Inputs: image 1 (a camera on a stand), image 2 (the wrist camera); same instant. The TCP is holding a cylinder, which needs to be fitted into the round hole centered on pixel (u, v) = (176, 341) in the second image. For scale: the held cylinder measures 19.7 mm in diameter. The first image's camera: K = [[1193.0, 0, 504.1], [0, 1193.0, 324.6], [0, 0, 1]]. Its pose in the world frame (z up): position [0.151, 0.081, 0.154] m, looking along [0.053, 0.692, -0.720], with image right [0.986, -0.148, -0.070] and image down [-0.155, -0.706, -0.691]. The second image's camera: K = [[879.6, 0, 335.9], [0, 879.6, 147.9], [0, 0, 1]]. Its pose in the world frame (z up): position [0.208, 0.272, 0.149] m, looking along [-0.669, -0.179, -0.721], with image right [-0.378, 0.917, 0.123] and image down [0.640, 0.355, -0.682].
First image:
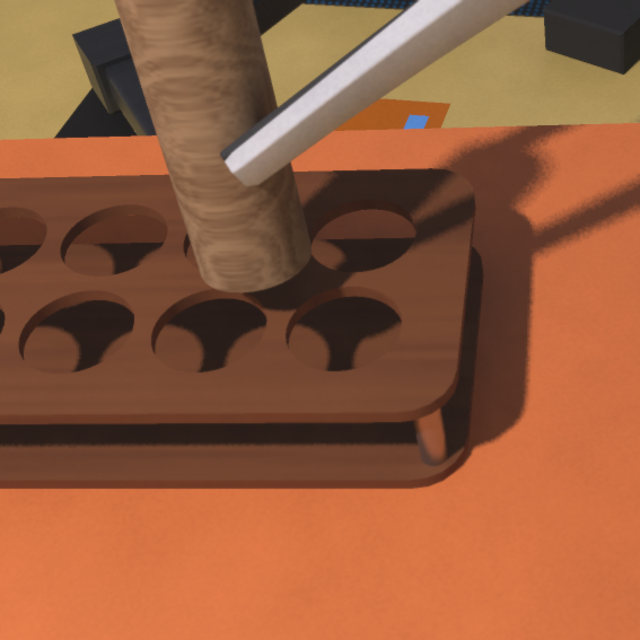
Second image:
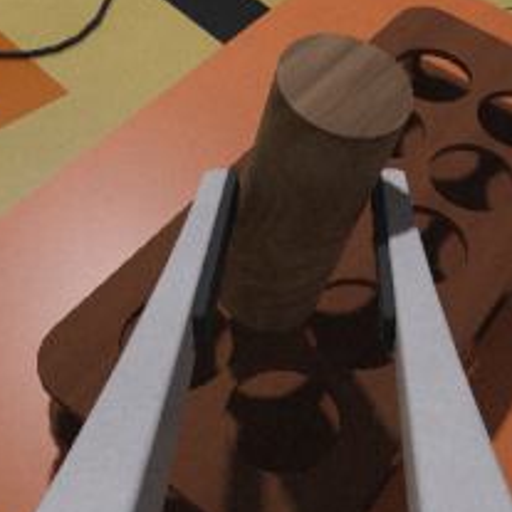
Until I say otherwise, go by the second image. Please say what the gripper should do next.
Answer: Swing the cylinder's top 8 degrees left and 3 degrees away from the camera, pivoting on its bottom. Shift the cylinder 16 mm left and 7 mm toward the camera. Then guide it straight in.
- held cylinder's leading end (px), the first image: (256, 259)
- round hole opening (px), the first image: (343, 327)
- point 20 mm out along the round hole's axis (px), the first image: (323, 242)
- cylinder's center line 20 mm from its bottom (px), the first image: (228, 159)
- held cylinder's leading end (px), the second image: (268, 283)
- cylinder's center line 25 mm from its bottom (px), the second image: (299, 203)
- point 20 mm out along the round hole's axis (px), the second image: (175, 278)
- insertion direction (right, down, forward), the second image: [-0.12, 0.68, 0.72]
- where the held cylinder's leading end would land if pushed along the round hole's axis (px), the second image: (264, 309)
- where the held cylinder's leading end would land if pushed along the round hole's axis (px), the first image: (266, 294)

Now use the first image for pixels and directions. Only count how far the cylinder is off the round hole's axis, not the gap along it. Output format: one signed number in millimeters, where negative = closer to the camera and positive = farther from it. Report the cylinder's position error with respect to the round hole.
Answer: 13

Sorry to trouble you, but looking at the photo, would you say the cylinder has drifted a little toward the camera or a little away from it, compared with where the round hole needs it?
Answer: away

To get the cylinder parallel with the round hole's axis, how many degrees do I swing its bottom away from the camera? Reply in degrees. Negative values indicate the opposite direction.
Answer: 8

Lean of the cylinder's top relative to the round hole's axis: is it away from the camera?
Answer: yes

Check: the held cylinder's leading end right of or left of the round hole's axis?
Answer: left

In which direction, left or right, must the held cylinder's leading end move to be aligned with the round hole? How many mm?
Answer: right, 12 mm
